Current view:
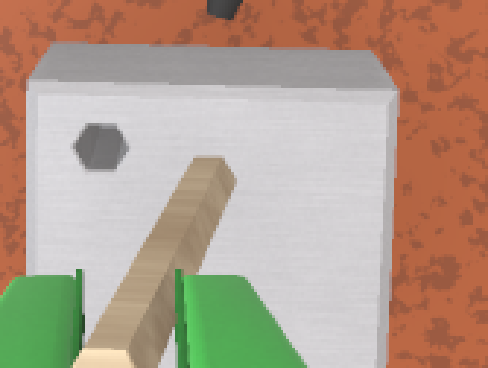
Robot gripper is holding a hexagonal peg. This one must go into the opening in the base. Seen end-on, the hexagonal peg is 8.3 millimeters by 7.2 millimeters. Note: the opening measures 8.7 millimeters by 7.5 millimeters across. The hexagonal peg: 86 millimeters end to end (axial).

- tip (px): (208, 179)
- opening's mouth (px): (101, 148)
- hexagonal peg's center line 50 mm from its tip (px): (159, 277)
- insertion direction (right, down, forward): [0.08, -0.16, 0.98]
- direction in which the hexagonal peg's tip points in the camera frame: [0.20, -0.16, 0.97]
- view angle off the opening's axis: 13.0°
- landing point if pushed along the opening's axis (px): (208, 161)
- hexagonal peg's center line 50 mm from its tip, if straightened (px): (209, 279)
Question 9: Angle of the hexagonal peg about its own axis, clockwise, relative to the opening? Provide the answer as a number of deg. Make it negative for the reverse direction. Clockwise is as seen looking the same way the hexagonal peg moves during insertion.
-1.6
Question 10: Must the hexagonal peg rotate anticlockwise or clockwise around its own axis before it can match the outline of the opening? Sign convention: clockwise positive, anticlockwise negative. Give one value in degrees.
+1.6
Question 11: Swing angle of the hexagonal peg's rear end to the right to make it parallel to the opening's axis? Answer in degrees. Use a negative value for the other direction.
+6.7
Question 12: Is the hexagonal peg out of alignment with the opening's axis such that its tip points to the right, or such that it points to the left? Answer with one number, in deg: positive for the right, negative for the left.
+6.7
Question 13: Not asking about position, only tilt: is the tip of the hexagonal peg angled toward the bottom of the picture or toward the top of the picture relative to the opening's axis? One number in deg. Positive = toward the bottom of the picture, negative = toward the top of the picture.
+0.1
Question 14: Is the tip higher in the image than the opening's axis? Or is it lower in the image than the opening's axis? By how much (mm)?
lower, 2 mm
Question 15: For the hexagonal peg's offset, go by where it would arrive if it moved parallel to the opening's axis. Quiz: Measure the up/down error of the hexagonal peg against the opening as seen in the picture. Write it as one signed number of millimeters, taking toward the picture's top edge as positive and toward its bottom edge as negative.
-2 mm
